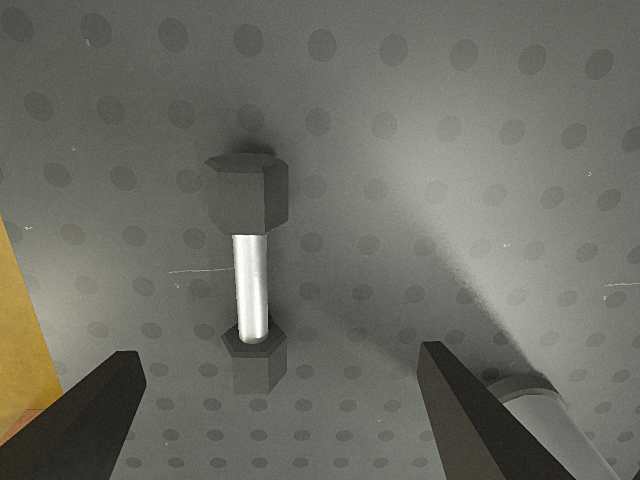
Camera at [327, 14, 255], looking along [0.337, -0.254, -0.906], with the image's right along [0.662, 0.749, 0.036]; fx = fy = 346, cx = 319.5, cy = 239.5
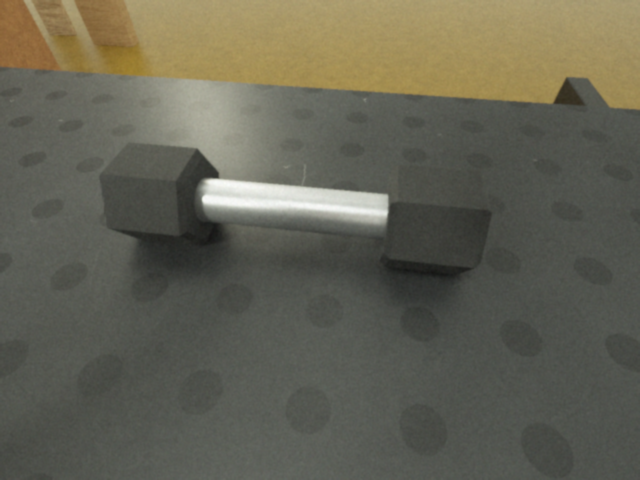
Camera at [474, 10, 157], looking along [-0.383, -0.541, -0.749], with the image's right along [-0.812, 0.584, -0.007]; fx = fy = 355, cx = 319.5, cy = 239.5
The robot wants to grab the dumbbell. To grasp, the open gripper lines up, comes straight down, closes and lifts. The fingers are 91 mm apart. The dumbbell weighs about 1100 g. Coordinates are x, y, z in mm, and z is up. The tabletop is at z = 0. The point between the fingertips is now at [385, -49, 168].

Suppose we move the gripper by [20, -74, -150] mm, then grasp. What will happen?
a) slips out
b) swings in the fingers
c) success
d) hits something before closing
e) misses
c

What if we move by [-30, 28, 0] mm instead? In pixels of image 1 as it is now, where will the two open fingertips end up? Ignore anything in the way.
[113, 256] and [438, 248]

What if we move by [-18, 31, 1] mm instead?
[154, 277] and [470, 269]
